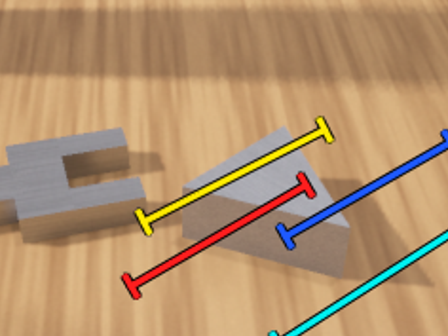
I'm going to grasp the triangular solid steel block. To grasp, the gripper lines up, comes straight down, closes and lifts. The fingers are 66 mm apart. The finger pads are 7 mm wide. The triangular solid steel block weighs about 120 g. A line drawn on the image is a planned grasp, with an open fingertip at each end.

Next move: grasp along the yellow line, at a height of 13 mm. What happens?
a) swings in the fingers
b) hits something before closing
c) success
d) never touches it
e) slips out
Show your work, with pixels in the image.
Open fingertips: (143, 221) and (324, 129)
Way in: clear.
The fingers overlap it by 6 mm from their tips.
Width at the pads: 39 mm
Once gripped, the pads press on it head-on.
Weight: about 120 g
Center of mass: (269, 203), 12 mm horizontally from the middle of where it's gripped
The pads can hold that.
Answer: c
